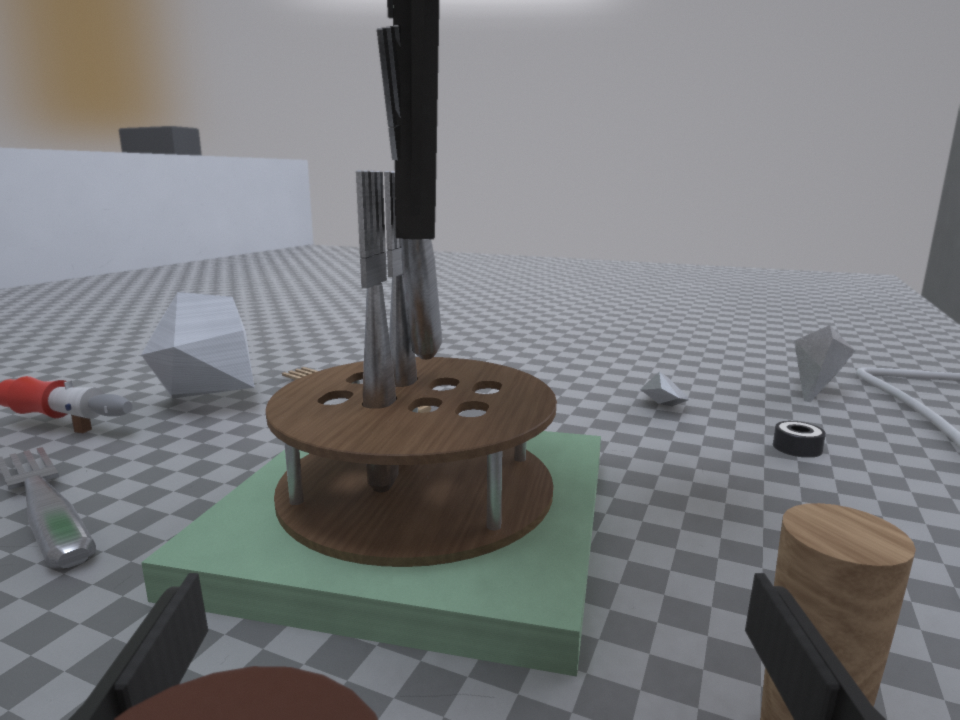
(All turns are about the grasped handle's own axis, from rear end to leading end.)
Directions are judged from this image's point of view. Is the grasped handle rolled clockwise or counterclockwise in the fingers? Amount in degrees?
Clockwise, 28 degrees
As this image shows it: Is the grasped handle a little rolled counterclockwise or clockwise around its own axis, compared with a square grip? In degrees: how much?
Clockwise, 28 degrees
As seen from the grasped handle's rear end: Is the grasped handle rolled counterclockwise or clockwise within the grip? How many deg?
Clockwise, 28 degrees
